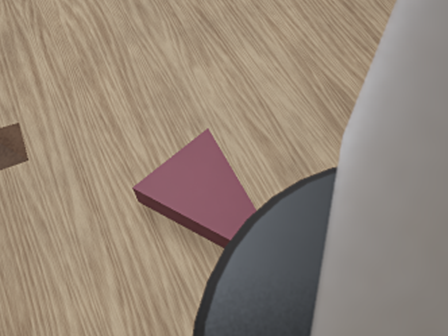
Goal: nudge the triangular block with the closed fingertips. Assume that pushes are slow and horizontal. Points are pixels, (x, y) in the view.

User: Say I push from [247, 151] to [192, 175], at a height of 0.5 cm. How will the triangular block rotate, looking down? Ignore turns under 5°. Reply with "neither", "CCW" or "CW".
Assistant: CCW
